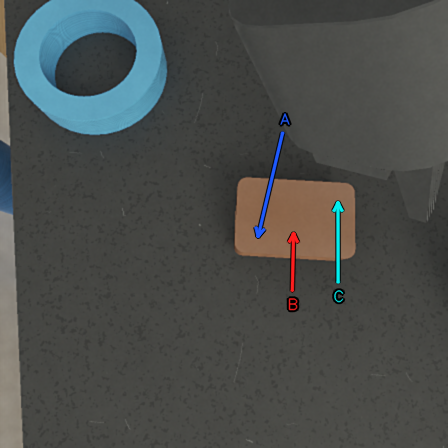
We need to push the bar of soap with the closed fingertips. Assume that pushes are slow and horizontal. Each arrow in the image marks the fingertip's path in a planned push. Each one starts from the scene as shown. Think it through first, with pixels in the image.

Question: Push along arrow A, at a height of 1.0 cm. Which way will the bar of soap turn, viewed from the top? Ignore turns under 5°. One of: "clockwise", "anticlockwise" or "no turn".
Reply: Center of mass: [291, 220]
Path: [282, 132] to [258, 236]
Looking along the push, its line passes 2.1 cm right of the center of mass.
Pushing on the right turns it counterclockwise.
Answer: anticlockwise

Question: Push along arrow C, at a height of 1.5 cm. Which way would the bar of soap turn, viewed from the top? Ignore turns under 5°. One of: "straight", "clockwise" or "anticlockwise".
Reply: Center of mass: [291, 220]
Path: [338, 282] to [337, 202]
Looking along the push, its line passes 3.3 cm right of the center of mass.
Pushing on the right turns it counterclockwise.
Answer: anticlockwise
